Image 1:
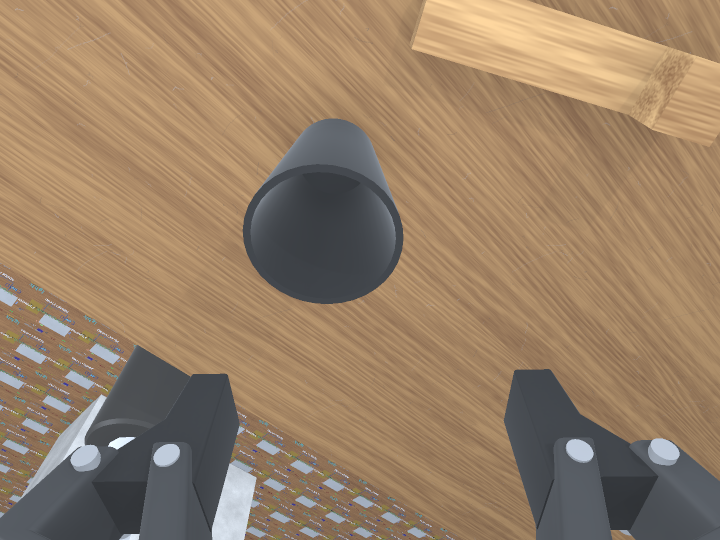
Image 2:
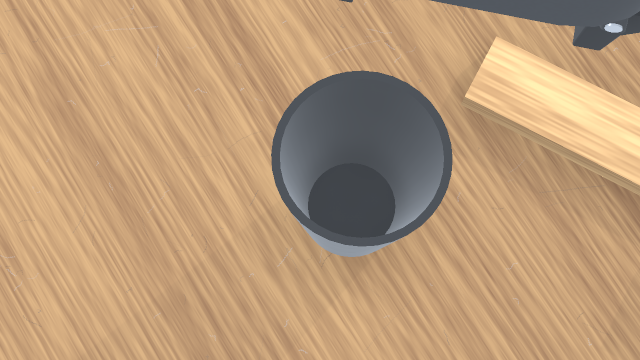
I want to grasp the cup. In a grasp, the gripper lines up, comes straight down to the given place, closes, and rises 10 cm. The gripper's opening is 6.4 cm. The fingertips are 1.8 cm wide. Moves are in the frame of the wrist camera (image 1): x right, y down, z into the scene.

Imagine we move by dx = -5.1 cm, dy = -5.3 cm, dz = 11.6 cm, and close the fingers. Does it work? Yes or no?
Yes

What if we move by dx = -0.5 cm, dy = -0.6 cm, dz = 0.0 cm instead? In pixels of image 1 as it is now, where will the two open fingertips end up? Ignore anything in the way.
[214, 374] and [488, 370]

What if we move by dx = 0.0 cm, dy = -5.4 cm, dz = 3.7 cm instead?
[264, 194] and [472, 190]

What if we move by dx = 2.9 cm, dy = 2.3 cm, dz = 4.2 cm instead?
[356, 437] and [557, 434]

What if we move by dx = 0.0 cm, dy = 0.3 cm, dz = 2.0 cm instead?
[253, 390] and [485, 387]

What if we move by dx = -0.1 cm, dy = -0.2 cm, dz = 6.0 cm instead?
[273, 348] and [452, 345]

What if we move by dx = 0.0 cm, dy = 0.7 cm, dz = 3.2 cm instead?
[262, 395] and [475, 392]

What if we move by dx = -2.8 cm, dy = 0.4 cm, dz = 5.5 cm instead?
[194, 369] and [379, 367]

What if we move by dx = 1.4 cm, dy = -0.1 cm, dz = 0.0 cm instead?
[294, 396] and [569, 393]
